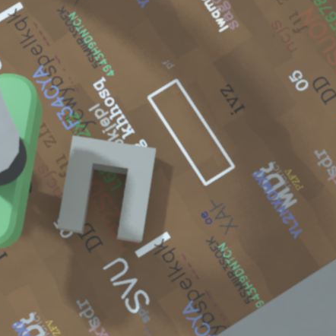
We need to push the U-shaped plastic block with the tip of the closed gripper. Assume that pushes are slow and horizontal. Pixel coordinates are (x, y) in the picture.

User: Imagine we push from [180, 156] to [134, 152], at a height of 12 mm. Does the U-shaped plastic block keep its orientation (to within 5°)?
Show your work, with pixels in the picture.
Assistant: In the picture, it goes mostly left.
The center of mass is at [107, 184].
The push's line passes above the center of mass.
Pushing left, above the center of mass, turns it counterclockwise.
Answer: No.
